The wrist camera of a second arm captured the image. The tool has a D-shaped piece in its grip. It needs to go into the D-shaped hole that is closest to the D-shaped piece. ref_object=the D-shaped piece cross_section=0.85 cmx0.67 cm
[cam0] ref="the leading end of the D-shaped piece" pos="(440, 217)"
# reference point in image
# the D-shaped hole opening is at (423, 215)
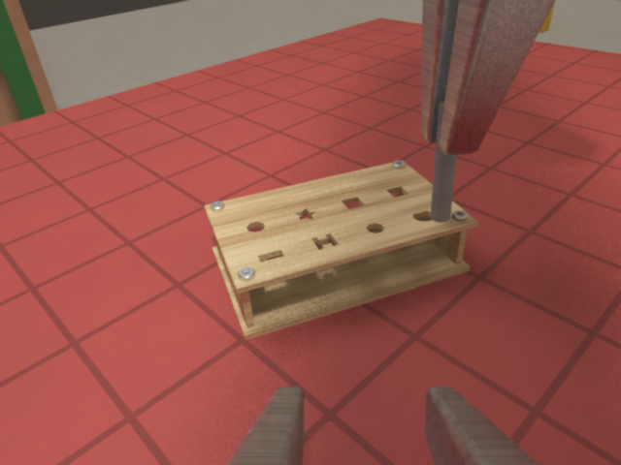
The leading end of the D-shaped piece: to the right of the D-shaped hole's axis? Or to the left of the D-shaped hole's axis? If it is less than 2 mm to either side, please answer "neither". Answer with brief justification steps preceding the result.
Leading end at (440, 217), D-shaped hole at (423, 215)
Gap along the axis ≈ 0.3 mm
Pushed straight in, it lands at (440, 217)
Its miss has a component of 17.2 px to the right
Scale that way ≈ 2.37 px/mm
Offset = 17.2 / 2.37 = 7.3 mm
Final answer: right
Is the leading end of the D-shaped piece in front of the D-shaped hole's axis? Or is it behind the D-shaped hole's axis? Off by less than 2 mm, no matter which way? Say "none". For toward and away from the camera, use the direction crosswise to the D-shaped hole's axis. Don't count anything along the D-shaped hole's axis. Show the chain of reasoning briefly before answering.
Leading end at (440, 217), D-shaped hole at (423, 215)
Gap along the axis ≈ 0.3 mm
Pushed straight in, it lands at (440, 217)
Its miss has a component of 0.6 px toward the viewer
Scale that way ≈ 1.25 px/mm
Offset = 0.6 / 1.25 = 0.5 mm
Final answer: none
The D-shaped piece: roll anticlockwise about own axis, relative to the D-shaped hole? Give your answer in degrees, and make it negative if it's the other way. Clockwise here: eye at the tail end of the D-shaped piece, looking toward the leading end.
-2
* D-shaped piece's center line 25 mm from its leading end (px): (445, 164)
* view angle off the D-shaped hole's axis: 57°
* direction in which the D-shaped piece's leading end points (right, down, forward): [0.07, 0.84, 0.54]
